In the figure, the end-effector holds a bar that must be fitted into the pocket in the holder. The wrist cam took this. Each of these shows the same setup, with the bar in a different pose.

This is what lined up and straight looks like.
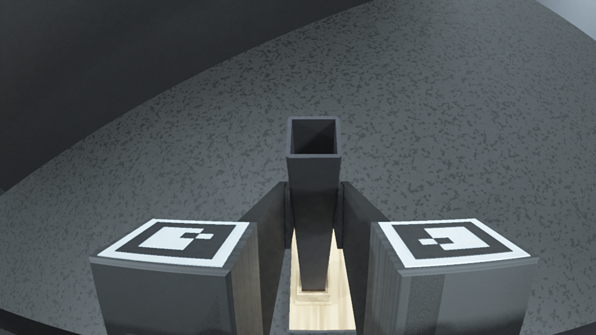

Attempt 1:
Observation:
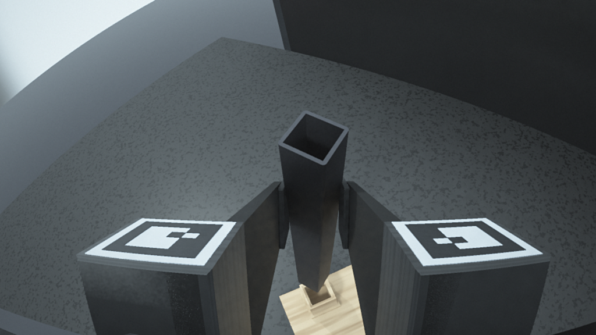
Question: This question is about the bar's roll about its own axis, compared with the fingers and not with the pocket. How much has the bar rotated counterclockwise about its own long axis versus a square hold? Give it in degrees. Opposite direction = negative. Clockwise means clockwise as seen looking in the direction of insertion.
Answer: -30
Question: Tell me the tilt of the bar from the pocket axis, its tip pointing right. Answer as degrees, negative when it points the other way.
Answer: -5
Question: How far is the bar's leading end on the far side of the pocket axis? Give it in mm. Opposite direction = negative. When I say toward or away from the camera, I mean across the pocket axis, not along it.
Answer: -1.5
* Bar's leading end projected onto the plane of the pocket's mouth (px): [319, 293]

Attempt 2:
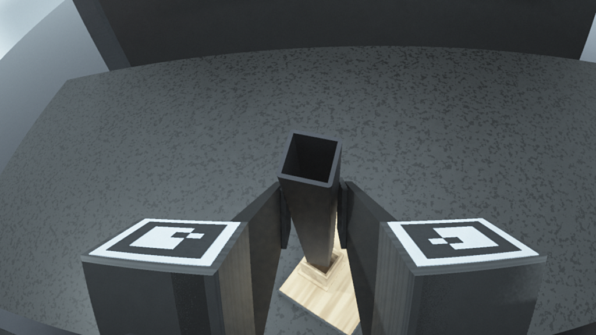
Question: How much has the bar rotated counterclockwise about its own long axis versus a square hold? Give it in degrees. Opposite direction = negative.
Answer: -14
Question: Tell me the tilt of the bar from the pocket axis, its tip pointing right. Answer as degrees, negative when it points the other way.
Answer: +2
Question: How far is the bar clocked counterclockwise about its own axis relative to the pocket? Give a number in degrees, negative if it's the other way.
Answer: +20
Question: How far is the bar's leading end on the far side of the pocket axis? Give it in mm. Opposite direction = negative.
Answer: +1.0
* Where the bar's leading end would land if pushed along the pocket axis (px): [320, 256]

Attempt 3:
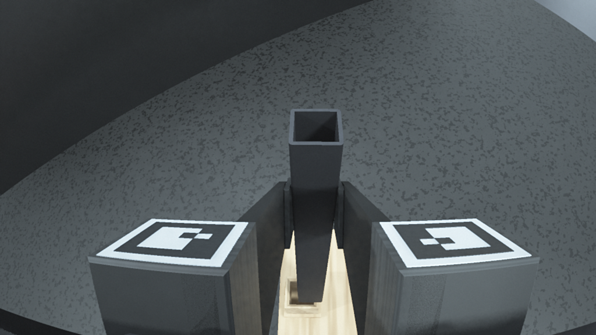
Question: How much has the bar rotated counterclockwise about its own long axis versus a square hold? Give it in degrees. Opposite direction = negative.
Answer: 0
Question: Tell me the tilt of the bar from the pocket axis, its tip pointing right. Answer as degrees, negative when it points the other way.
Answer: -1
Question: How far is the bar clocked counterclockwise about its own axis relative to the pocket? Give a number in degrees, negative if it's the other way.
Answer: 0
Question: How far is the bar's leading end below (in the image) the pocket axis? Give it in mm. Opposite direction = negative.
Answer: -0.2
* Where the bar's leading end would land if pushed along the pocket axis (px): [310, 291]

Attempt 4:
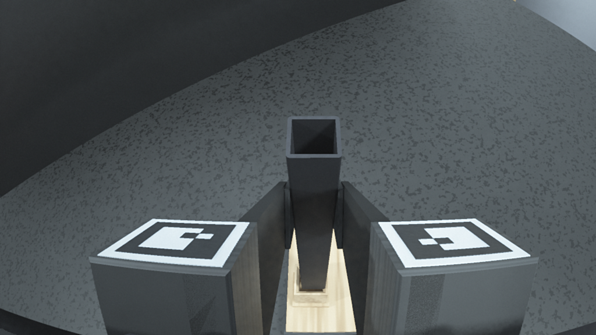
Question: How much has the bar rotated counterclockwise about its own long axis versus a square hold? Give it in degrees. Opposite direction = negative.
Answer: 0
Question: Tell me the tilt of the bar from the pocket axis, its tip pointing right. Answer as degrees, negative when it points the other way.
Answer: 0
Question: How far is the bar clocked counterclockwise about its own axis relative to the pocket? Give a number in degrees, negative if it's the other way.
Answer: 0
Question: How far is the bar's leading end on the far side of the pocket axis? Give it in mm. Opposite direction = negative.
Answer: +0.7
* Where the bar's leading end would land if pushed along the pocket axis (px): [313, 278]
